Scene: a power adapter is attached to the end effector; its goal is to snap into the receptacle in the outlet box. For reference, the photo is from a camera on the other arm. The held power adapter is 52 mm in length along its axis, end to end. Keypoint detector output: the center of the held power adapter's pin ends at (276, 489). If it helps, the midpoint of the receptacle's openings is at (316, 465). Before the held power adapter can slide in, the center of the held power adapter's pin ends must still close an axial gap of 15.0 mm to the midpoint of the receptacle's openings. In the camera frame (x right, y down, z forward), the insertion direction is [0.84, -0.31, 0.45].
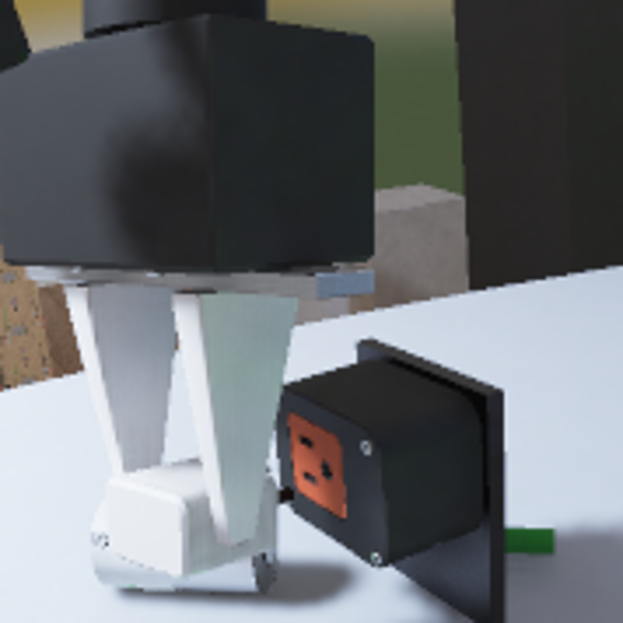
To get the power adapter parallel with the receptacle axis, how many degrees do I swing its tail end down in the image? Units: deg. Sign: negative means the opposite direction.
2
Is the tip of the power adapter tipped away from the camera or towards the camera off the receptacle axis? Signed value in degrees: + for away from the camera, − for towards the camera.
18
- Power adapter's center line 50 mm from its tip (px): (149, 526)
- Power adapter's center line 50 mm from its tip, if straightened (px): (128, 541)
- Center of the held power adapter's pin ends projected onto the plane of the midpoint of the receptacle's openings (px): (317, 475)
